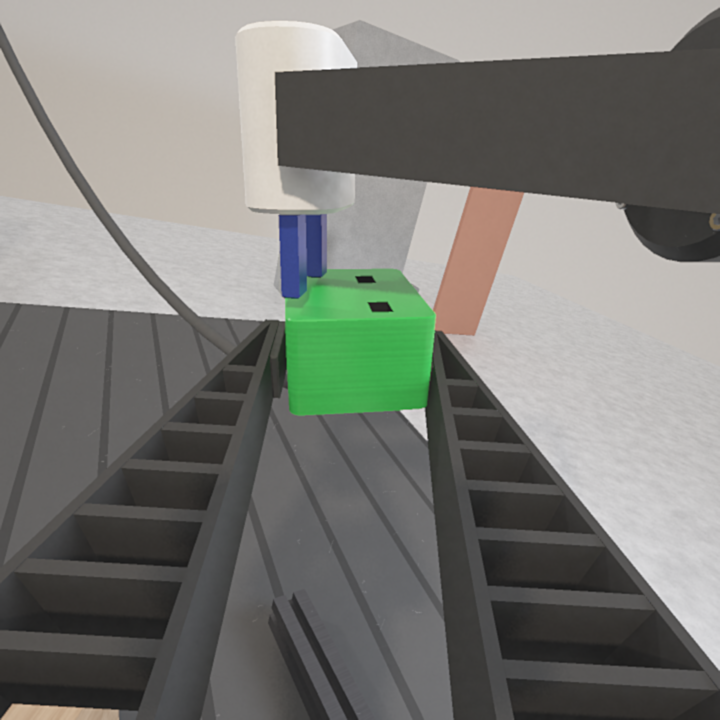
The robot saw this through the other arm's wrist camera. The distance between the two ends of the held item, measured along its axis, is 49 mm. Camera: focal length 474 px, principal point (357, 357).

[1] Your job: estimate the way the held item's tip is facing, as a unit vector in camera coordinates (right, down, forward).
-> [-0.02, 0.93, 0.36]
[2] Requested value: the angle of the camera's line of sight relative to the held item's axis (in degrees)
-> 77
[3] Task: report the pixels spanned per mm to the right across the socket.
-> 4.0
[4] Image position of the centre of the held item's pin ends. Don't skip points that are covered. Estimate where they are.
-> (306, 284)
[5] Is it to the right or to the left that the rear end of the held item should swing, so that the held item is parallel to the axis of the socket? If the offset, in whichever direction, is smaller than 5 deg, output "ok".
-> ok
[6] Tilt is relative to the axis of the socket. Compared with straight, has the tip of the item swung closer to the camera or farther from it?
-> closer
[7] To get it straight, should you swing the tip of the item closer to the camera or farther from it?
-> farther
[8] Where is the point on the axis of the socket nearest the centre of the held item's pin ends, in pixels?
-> (372, 283)
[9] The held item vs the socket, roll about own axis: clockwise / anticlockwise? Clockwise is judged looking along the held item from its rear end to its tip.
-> clockwise
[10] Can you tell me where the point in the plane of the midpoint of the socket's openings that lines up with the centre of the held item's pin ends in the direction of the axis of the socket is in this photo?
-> (307, 293)
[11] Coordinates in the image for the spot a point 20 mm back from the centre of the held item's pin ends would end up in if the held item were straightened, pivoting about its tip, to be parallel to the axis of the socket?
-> (305, 197)
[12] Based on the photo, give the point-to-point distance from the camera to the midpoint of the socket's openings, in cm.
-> 11.8 cm
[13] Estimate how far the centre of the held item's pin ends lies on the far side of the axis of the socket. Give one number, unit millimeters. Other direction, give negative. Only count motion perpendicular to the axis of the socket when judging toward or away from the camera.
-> -2.1
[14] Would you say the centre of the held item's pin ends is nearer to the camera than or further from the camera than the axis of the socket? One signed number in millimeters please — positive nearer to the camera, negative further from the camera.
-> 2.1
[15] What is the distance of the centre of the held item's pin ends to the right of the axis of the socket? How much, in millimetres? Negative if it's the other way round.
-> -15.9
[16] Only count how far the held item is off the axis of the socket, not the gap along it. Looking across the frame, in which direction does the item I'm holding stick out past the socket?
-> To the left.
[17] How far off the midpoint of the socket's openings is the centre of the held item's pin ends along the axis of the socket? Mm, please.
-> 2.2 mm
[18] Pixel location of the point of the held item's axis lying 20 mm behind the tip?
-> (305, 196)
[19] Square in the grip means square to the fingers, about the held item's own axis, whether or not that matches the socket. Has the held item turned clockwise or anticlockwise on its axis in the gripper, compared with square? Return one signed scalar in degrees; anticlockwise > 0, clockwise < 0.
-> -16
